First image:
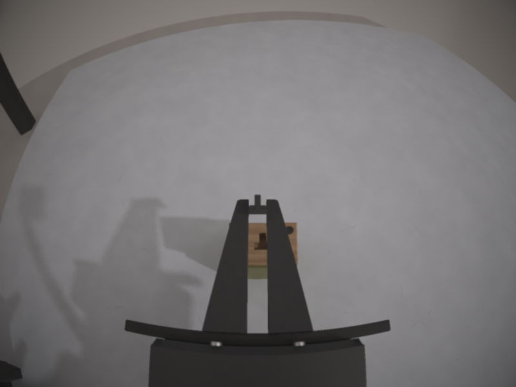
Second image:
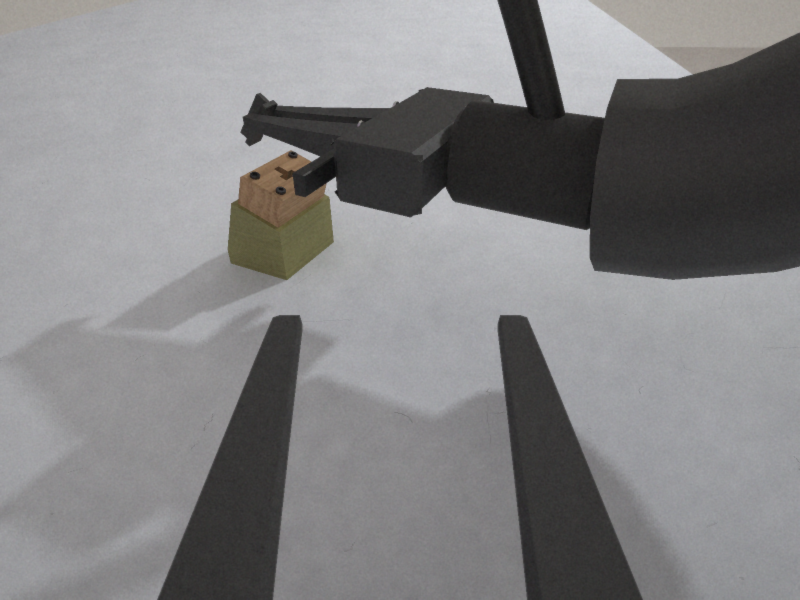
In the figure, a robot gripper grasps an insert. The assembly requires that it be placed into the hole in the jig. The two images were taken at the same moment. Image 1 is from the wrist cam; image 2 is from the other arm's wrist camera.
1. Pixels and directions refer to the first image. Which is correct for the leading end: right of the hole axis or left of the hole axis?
Left
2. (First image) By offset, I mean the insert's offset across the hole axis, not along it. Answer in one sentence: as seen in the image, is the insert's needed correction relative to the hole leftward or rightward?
Its needed correction is rightward.
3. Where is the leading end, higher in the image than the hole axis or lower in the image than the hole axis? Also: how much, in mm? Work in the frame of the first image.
24.1 mm higher
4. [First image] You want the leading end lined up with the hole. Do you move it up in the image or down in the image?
Down
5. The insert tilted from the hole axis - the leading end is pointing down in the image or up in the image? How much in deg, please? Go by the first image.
17° up
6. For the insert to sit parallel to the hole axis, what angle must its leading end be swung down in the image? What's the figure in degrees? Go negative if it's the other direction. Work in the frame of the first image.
17
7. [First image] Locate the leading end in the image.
[257, 202]
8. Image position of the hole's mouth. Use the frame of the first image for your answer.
[262, 241]
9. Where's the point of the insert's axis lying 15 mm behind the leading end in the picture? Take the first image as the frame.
[257, 203]
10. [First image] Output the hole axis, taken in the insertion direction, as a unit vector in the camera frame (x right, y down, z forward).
[-0.01, 0.29, 0.96]
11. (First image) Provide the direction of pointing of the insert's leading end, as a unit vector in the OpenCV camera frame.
[0.00, -0.01, 1.00]
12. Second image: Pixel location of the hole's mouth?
[284, 172]
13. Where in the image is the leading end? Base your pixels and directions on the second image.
[248, 138]
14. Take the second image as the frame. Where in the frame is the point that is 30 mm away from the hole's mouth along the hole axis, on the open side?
[291, 124]
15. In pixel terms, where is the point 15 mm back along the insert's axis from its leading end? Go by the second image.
[257, 118]
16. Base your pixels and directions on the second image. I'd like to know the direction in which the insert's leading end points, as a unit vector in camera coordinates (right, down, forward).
[-0.51, 0.50, 0.70]
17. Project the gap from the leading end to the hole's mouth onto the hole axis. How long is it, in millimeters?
10.9 mm
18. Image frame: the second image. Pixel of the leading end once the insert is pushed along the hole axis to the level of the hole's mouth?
[246, 154]
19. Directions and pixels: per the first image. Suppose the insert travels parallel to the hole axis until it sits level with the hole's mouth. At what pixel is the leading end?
[257, 206]
